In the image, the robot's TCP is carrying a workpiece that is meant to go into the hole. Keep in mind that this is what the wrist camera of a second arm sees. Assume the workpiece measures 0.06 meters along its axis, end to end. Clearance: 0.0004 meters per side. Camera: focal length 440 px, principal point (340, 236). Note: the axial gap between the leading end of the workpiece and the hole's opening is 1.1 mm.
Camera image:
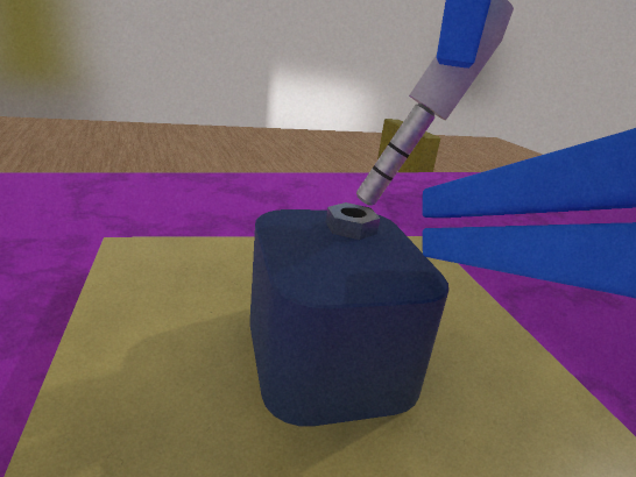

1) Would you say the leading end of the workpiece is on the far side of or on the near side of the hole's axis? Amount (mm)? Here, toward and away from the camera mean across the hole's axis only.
7 mm to the far side
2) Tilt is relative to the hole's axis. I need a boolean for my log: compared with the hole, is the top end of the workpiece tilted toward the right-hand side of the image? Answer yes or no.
yes
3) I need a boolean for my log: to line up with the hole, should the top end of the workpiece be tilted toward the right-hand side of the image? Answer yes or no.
no
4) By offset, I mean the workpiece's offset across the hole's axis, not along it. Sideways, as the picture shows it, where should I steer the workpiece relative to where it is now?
Further left
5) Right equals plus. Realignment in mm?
-2 mm
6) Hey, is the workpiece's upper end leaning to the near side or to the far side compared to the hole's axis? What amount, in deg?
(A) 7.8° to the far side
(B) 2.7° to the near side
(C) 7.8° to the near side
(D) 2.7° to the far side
A
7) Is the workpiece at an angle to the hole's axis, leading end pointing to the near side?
Yes
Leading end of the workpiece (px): (363, 200)
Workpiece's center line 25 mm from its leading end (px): (416, 124)
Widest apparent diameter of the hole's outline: 26 px
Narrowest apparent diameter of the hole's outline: 10 px
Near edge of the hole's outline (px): (352, 217)
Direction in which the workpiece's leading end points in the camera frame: [-0.54, 0.79, 0.28]
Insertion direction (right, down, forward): [-0.13, 0.90, 0.42]
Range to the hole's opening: 11.8 cm
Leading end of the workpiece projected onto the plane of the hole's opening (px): (363, 204)
